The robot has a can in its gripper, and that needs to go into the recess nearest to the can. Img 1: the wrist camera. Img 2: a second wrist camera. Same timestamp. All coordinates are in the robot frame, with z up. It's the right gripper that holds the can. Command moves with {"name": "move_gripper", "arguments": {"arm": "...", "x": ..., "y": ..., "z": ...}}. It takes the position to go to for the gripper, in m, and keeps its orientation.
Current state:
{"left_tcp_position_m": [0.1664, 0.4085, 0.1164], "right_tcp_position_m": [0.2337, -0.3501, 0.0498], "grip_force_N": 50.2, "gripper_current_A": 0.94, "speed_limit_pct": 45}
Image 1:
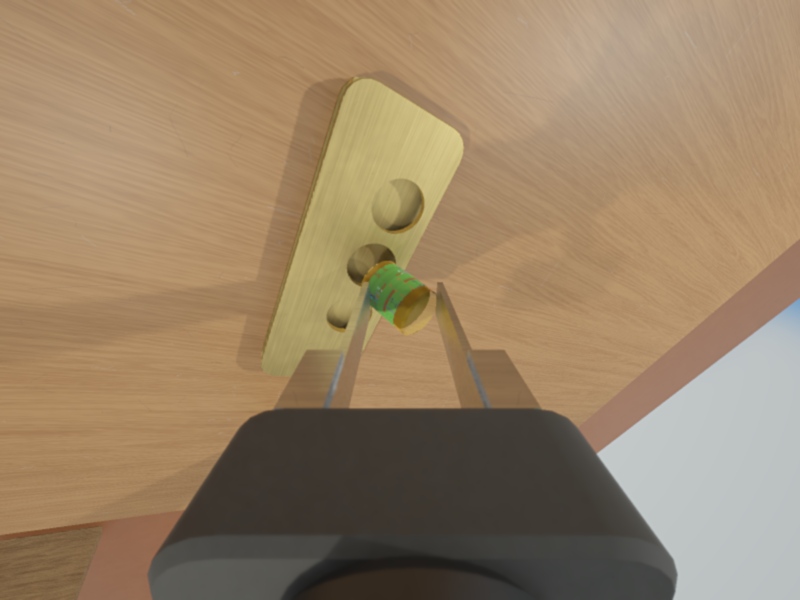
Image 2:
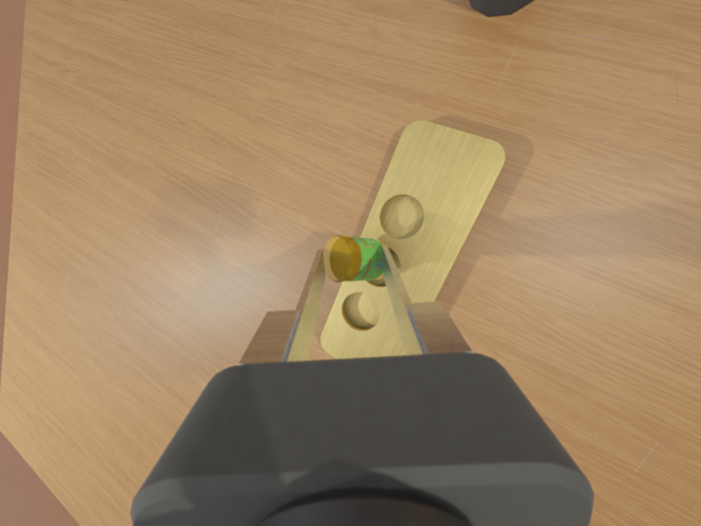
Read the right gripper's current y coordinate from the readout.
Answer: -0.3501
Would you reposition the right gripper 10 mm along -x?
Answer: {"name": "move_gripper", "arguments": {"arm": "right", "x": 0.2237, "y": -0.3501, "z": 0.0498}}
